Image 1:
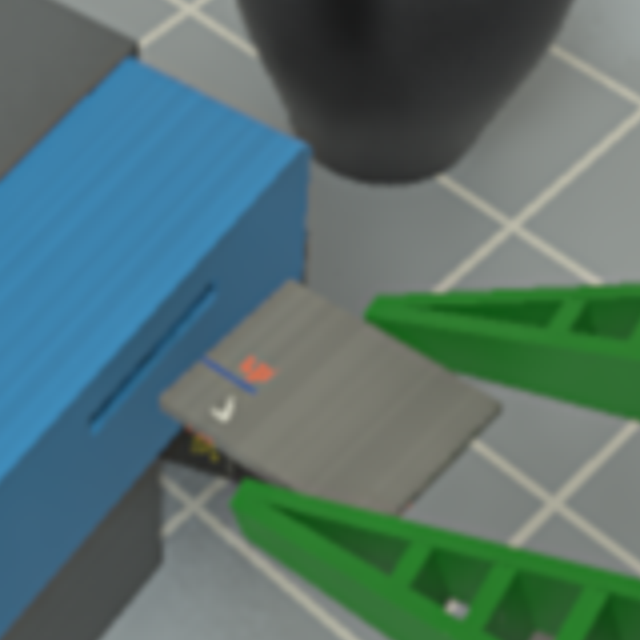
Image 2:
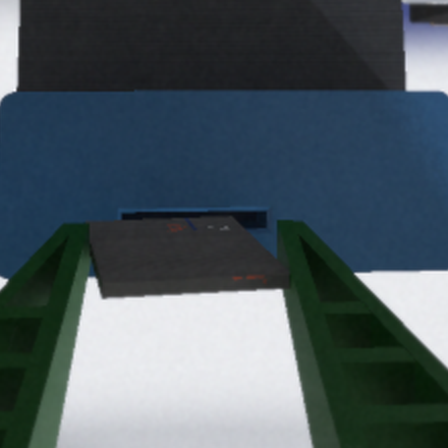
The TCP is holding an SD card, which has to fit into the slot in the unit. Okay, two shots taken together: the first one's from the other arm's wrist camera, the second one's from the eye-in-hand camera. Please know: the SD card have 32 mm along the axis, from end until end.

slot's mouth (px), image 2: (195, 220)
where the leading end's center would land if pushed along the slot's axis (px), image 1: (186, 319)
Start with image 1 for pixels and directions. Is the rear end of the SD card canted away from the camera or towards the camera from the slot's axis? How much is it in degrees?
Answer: 10 degrees towards
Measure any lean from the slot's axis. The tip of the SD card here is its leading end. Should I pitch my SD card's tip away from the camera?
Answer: No.
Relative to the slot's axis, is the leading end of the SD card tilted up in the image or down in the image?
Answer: up
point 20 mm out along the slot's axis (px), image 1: (294, 433)
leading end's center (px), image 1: (226, 342)
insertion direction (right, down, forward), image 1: [-0.80, -0.47, 0.38]
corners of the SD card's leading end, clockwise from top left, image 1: (157, 397), (289, 278), (290, 289), (159, 408)
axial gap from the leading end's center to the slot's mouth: 5.9 mm
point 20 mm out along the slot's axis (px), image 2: (205, 234)
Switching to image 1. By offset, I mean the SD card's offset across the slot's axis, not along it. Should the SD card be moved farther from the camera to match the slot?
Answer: No
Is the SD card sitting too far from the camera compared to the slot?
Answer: Yes
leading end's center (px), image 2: (159, 225)
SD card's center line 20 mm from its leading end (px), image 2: (181, 259)
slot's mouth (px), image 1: (156, 353)
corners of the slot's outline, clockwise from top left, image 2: (121, 212), (267, 210), (268, 228), (121, 231)
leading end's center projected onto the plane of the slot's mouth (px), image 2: (158, 221)
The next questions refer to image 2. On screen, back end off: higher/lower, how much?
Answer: Lower, 7°
